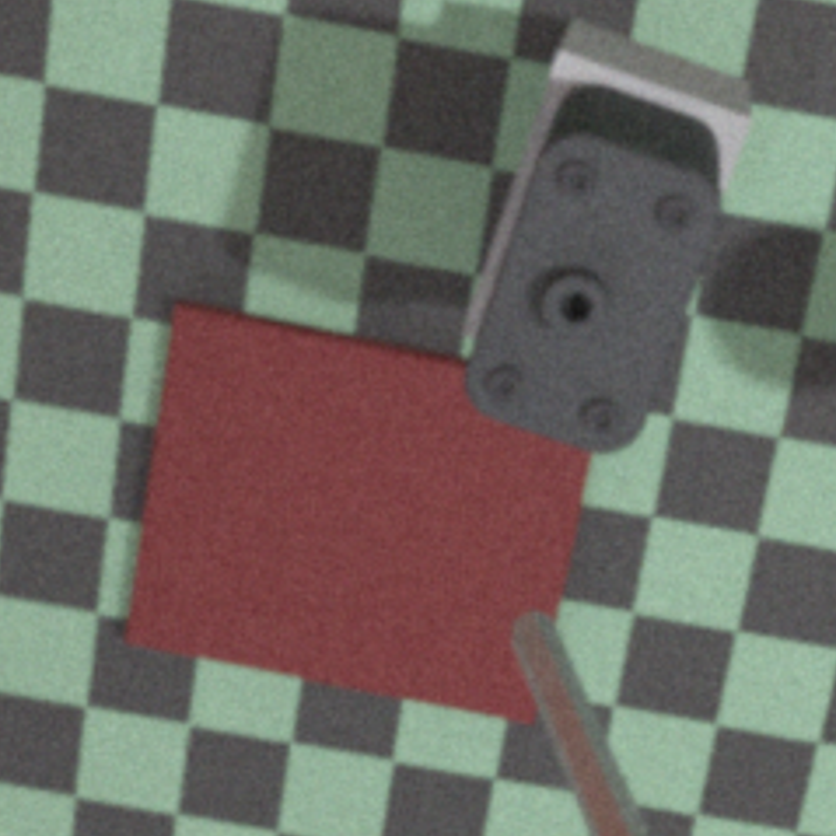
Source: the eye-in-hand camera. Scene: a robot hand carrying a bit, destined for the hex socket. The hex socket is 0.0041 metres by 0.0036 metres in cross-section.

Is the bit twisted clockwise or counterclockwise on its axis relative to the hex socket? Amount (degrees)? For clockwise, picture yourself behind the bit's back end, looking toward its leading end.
Can't tell exactly from this view: probably between 2 degrees clockwise and 26 degrees counterclockwise. I'd look again from closer, or from another side.

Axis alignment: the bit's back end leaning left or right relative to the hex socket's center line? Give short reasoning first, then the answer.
Leading end at [531, 629]
20 mm back along its center line: [588, 762]
If it were straight, that would be at [506, 759]
The difference has a component of 81.0 px right
At about 14.38 px/mm, that's 81.0 / 14.38 = 5.6 mm
Its back end leans asin(5.6 / 20) = 16° that way, so its leading end points left
Answer: right
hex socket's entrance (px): [574, 307]
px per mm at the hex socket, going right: 8.2
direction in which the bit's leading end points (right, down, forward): [-0.26, -0.29, 0.92]
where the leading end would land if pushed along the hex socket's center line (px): [593, 309]
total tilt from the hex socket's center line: 16 degrees
